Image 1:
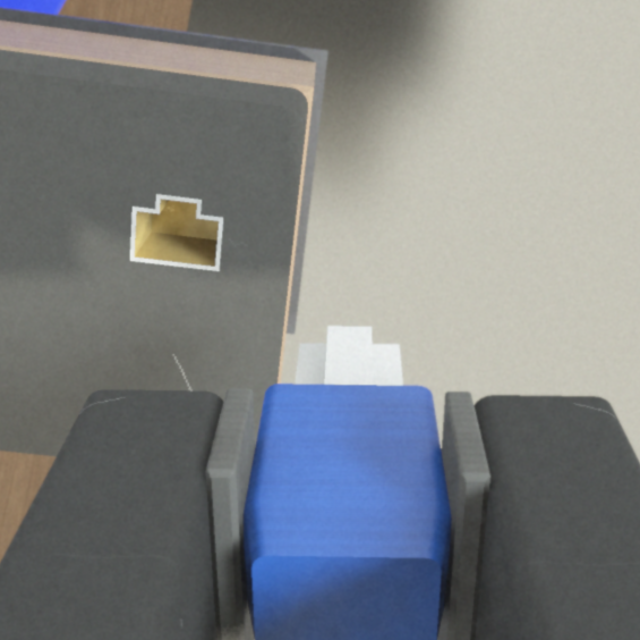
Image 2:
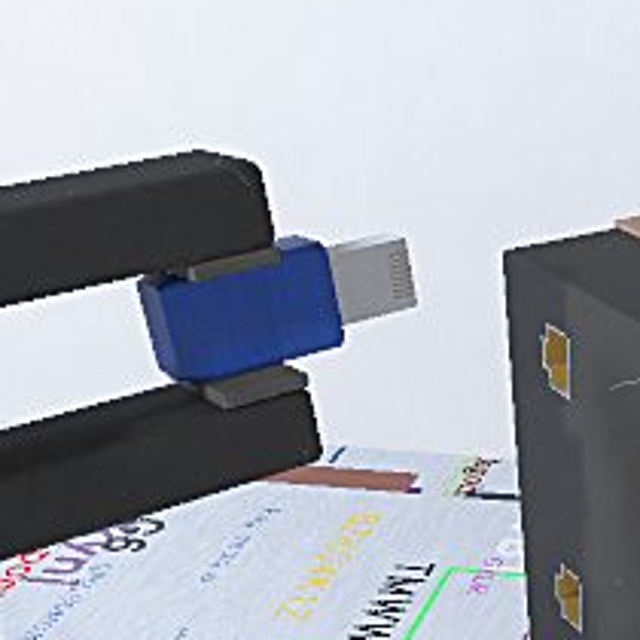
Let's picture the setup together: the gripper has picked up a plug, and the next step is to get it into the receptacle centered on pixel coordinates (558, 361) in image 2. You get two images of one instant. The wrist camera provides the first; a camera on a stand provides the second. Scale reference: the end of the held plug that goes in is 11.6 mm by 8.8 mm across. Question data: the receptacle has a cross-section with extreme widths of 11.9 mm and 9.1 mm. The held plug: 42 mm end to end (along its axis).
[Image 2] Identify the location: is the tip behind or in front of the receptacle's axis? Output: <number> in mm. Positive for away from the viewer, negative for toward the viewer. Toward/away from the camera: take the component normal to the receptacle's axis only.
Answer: -13.7
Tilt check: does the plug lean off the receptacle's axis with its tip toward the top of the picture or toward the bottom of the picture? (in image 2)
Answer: up
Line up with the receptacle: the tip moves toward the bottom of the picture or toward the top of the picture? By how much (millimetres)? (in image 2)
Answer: down, 21.6 mm
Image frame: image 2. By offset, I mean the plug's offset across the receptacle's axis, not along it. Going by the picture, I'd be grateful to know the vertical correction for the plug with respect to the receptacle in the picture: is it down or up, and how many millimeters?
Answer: Down, 21.6 mm
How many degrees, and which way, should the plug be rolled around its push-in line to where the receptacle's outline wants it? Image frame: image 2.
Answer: 6.9° clockwise.
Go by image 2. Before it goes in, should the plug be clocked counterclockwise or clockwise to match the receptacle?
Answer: clockwise
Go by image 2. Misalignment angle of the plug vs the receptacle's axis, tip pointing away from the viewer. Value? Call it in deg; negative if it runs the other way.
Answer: 3.6
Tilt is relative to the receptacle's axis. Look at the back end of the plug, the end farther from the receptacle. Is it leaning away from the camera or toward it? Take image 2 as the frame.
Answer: Toward it
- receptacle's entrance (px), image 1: (176, 239)
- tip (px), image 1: (349, 368)
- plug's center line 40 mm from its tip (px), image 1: (346, 588)
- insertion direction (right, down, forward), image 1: [-0.02, -0.38, 0.92]
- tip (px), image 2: (403, 269)
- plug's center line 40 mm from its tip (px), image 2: (173, 327)
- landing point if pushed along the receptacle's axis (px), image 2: (564, 237)
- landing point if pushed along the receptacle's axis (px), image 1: (343, 289)
